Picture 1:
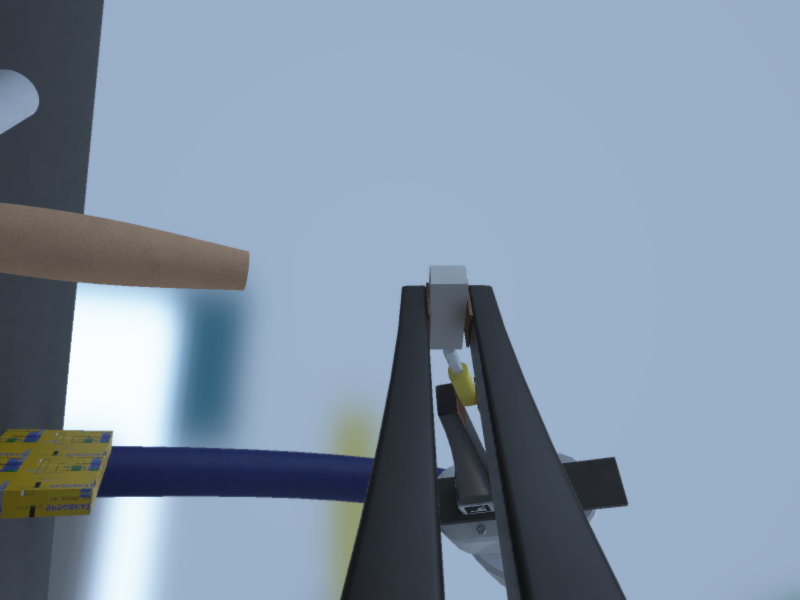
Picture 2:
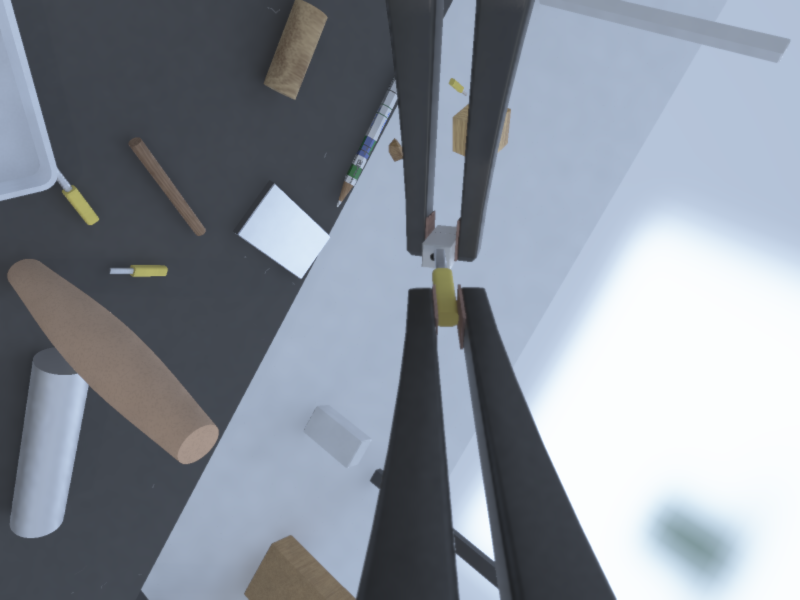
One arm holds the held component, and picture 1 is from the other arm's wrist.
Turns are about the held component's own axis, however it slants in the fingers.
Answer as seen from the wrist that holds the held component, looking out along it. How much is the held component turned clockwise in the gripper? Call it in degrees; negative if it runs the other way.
0
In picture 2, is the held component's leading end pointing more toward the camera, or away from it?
away
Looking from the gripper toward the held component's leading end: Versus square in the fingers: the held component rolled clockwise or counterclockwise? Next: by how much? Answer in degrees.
0°
